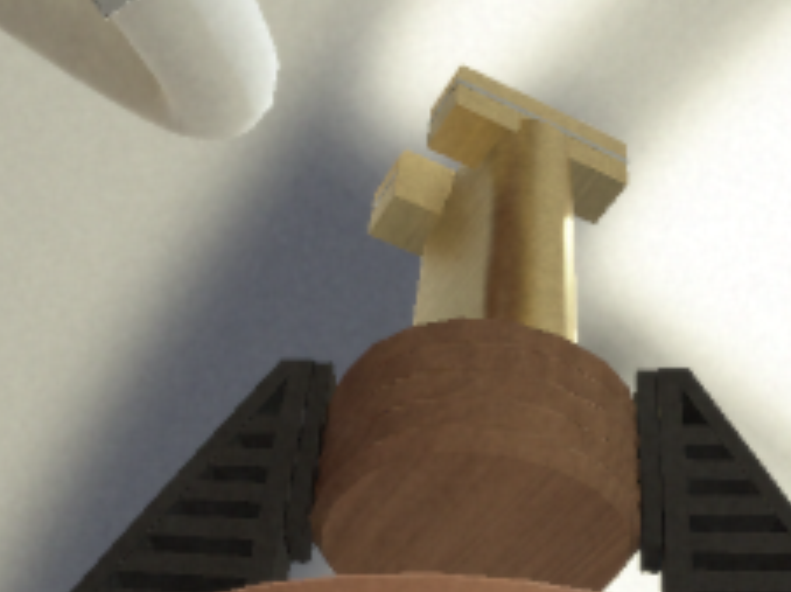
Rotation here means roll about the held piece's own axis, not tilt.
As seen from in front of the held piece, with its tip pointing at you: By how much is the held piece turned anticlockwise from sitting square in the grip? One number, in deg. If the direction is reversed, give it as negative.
30
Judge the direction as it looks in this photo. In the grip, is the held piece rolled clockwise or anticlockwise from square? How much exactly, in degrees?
Clockwise, 30°
